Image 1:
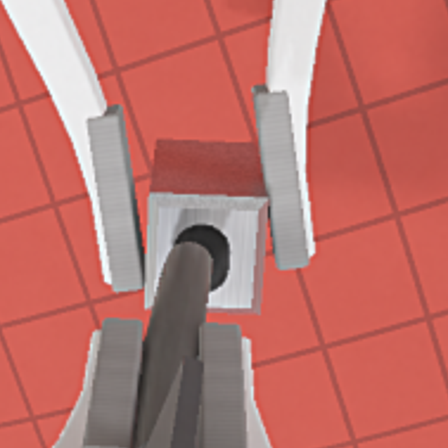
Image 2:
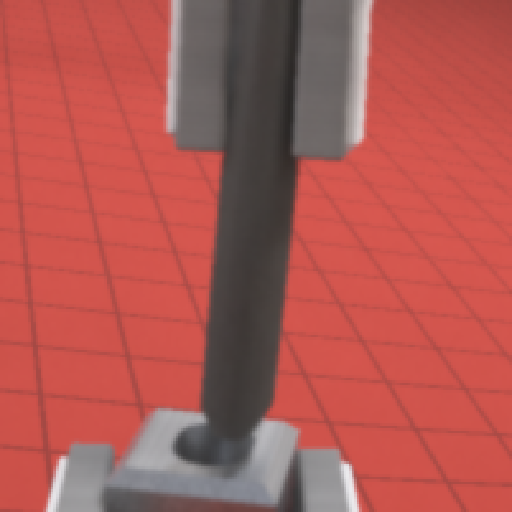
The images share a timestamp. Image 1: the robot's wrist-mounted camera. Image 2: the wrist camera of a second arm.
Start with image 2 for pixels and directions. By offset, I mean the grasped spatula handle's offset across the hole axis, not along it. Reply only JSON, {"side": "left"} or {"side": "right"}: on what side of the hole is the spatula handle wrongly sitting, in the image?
{"side": "right"}
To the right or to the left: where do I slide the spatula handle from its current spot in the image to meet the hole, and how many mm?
To the left, 3 mm
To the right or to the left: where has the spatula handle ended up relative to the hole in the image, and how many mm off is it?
To the right, 3 mm
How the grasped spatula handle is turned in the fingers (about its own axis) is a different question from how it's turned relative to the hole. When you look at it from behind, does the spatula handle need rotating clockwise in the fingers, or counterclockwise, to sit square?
counterclockwise
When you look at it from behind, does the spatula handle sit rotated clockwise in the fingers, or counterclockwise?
clockwise
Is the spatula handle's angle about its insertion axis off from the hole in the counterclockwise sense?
No.
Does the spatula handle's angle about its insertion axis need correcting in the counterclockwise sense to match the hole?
Yes.
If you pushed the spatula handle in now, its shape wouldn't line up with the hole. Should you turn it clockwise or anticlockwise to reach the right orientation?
Turn it anticlockwise.
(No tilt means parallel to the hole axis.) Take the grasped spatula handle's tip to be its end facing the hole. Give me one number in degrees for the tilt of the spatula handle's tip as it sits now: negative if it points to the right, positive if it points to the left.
+3°
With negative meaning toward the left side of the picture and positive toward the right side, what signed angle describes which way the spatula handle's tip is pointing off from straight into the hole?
-3°
